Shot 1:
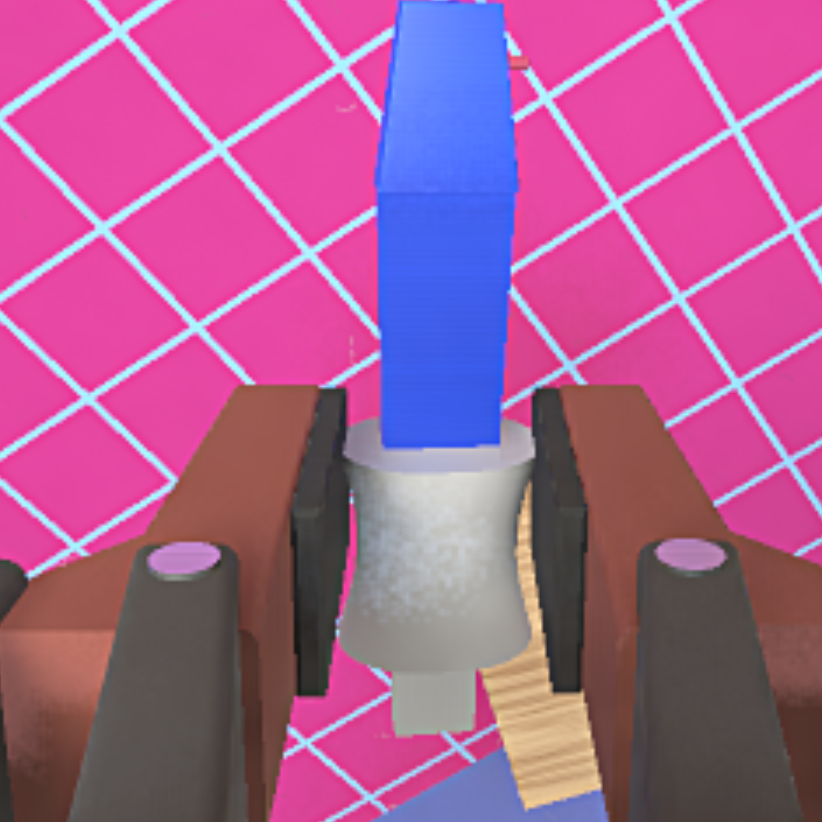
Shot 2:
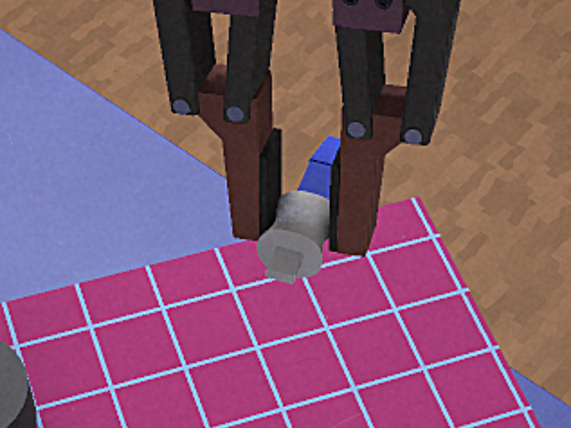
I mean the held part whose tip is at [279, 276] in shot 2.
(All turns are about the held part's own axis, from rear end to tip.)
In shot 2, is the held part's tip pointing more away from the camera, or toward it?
Toward
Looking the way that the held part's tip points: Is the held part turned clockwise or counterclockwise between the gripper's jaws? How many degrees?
Counterclockwise, 7.4 degrees
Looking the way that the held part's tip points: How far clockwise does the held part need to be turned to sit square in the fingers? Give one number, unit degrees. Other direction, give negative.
7.4
